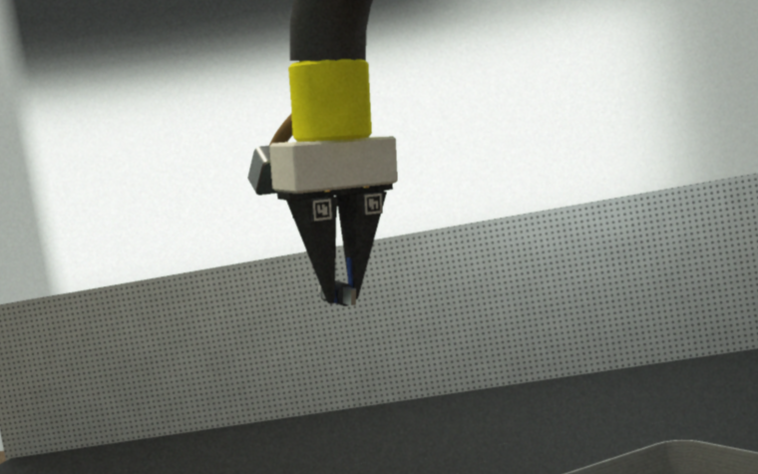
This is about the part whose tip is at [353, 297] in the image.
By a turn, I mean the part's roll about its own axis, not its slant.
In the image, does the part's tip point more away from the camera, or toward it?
toward
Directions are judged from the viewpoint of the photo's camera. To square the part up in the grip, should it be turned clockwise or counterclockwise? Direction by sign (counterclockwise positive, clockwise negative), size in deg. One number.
4
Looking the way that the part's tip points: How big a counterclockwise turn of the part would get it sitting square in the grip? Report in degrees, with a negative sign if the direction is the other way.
-4
